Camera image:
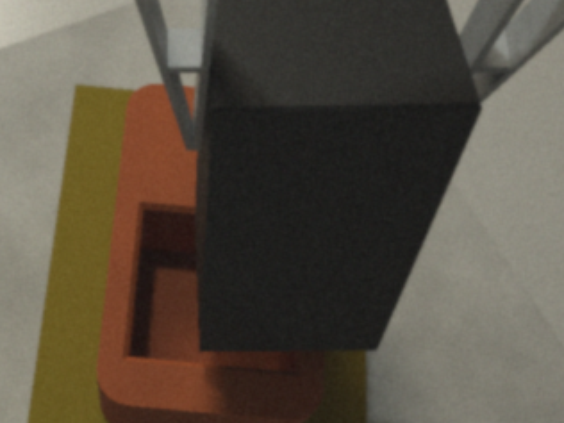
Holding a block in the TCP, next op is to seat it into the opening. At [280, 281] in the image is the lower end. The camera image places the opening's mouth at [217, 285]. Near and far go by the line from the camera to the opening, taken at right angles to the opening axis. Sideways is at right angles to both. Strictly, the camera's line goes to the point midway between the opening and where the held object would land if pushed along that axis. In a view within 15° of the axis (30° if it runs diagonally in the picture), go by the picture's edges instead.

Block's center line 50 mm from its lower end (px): [305, 154]
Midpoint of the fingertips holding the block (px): [306, 136]
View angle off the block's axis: 37°
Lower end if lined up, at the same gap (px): [220, 273]
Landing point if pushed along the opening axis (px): [274, 293]
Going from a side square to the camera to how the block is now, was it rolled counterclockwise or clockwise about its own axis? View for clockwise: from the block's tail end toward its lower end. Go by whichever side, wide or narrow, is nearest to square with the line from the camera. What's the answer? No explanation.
Counterclockwise
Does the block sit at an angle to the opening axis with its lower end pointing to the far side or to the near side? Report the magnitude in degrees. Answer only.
Near side, 10°
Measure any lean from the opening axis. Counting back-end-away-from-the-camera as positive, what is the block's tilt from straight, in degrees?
10 degrees
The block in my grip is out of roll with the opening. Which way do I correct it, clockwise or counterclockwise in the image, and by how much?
Clockwise, by 5°.
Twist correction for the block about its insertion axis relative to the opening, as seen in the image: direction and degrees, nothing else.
clockwise 5°
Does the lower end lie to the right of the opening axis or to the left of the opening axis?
Right
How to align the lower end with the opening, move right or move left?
Left
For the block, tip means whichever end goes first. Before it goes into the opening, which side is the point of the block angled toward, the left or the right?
It's angled toward the right.
